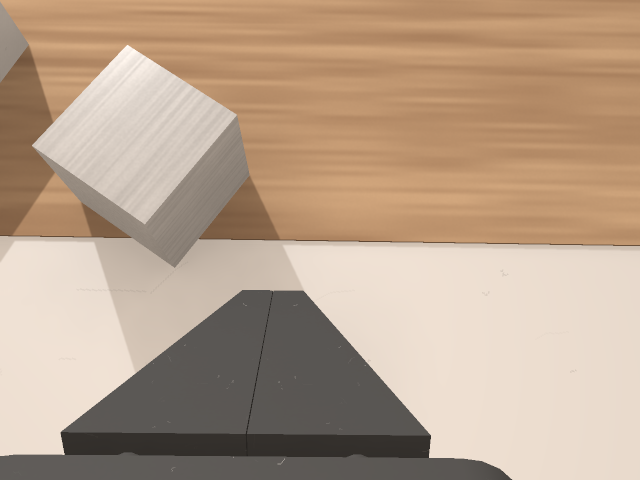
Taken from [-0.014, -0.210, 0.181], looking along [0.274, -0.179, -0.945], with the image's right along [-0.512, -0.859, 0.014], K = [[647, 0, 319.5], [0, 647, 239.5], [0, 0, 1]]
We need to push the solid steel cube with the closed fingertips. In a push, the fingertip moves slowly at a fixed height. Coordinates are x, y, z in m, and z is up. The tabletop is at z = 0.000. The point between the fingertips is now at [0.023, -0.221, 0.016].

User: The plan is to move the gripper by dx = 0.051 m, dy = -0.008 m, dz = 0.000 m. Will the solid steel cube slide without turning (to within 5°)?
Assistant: No
